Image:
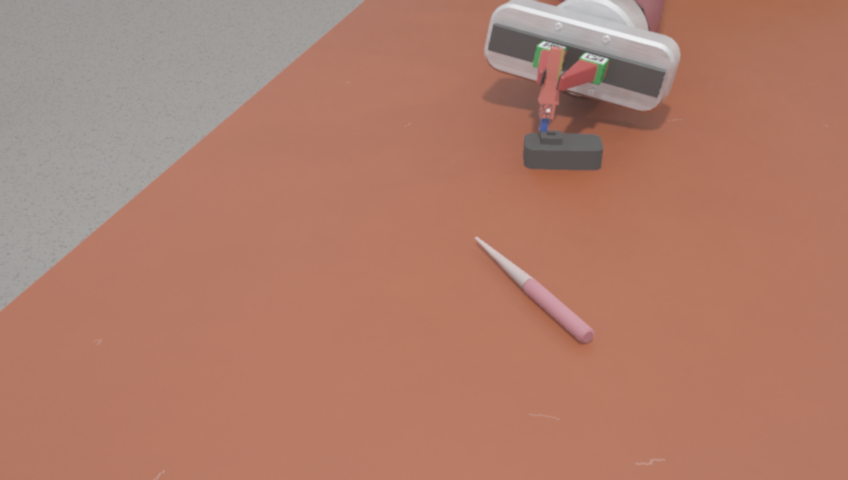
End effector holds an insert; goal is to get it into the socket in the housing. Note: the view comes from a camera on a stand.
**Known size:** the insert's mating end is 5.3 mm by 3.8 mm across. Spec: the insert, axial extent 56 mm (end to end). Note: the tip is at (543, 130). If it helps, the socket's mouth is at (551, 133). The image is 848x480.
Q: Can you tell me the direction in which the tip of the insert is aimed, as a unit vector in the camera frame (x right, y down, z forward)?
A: [-0.10, 0.86, 0.50]
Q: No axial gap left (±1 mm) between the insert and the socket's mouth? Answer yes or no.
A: yes
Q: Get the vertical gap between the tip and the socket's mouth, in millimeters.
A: 0.4 mm
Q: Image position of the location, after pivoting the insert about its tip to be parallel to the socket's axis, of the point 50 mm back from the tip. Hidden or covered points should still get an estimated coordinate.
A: (548, 56)
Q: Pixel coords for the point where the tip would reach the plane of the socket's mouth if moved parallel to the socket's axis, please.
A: (543, 131)
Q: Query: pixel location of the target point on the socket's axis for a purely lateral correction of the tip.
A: (551, 133)
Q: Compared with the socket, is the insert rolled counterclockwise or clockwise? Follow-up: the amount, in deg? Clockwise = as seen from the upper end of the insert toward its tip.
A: Unclear from this view: probably between 10° clockwise and 47° counterclockwise. I'd look again from closer, or from another side.
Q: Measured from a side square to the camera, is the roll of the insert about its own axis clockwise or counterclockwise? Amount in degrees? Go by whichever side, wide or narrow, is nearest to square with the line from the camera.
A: Hard to tell from this view: probably between 23° clockwise and 35° counterclockwise. I'd look again from closer, or from another side.
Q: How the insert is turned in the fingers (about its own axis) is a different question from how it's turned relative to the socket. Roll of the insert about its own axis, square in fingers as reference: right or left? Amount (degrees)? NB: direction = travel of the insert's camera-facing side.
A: Hard to tell from this view: probably between 7° right and 64° right. I'd look again from closer, or from another side.
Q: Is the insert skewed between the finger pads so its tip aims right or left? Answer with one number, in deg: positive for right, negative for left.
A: +3
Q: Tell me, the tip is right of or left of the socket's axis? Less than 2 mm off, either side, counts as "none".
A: left
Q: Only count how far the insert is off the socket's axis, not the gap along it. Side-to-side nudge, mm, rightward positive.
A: 5.3 mm
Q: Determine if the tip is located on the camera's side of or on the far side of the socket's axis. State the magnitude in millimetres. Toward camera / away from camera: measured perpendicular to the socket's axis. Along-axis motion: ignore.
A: far side, 3.6 mm
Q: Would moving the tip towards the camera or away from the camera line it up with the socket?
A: towards
